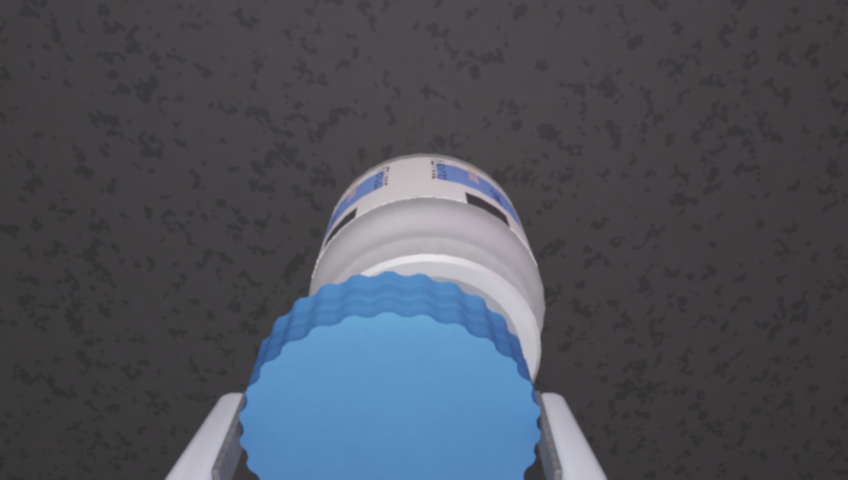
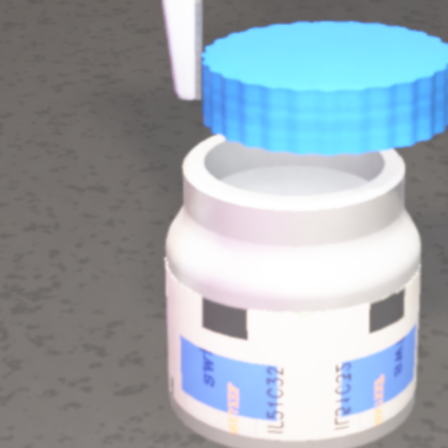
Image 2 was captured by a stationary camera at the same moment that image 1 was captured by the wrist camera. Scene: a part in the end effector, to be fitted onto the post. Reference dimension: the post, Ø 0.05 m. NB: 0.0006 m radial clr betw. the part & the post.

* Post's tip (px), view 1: (427, 359)
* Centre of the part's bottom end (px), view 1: (392, 389)
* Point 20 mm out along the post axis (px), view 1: (429, 418)
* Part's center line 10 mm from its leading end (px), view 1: (391, 424)
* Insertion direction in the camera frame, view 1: [-0.01, -0.41, 0.91]
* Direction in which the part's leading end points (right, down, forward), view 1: [-0.03, -0.46, 0.89]
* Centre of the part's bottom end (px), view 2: (328, 115)
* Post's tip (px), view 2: (294, 161)
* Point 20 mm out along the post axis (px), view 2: (294, 76)
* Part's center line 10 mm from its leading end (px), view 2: (327, 71)
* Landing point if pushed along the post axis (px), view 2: (327, 162)
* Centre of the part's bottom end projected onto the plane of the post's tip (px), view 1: (393, 358)
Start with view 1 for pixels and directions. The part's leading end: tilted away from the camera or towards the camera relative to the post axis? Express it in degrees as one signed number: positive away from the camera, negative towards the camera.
-3
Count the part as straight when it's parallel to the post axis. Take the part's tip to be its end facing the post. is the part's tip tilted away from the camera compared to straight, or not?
no
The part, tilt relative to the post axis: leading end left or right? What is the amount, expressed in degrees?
Left, 1°
